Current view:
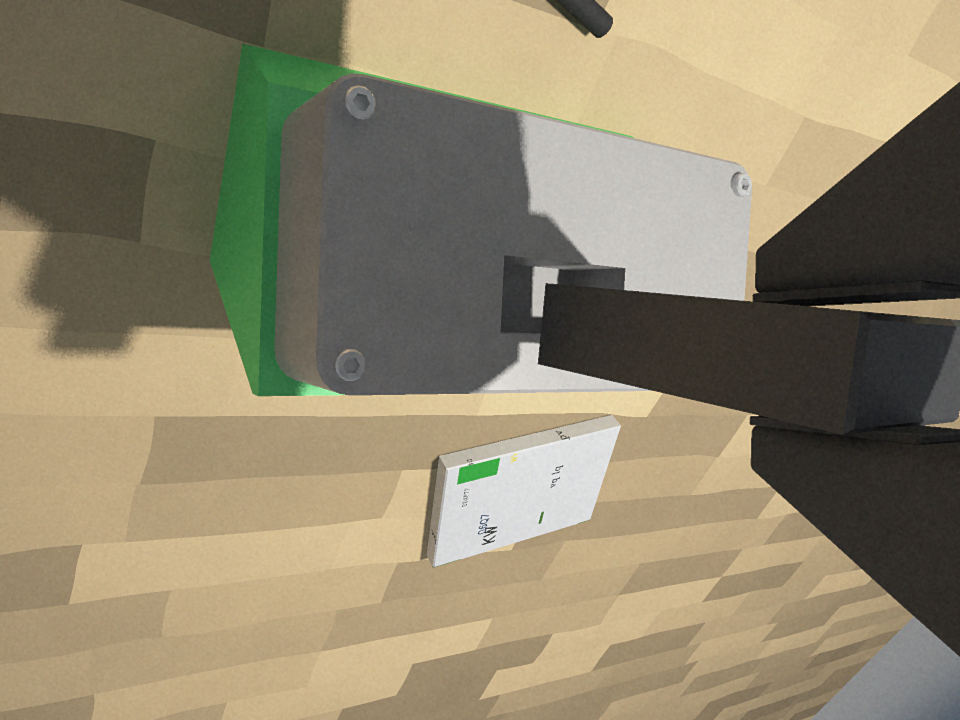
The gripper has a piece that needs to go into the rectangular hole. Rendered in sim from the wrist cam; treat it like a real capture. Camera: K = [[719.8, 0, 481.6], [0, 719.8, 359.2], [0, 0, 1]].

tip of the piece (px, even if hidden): (600, 326)
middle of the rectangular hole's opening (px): (566, 299)
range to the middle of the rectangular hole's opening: 15.1 cm
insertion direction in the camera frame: [-0.53, -0.07, 0.85]
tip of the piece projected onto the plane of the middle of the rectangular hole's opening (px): (556, 323)
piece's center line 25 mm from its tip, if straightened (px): (703, 331)

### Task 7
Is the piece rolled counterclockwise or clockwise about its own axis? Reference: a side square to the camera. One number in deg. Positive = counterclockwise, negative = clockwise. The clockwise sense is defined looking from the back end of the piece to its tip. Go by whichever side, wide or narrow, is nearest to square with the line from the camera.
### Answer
4.2

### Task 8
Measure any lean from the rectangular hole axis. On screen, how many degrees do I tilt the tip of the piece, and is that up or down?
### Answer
4.2°, down

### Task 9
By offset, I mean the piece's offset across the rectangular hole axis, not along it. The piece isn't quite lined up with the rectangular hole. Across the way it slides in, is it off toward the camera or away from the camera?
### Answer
toward

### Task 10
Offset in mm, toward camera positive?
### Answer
2 mm

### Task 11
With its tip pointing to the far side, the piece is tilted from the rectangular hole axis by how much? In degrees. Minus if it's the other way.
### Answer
-4.2
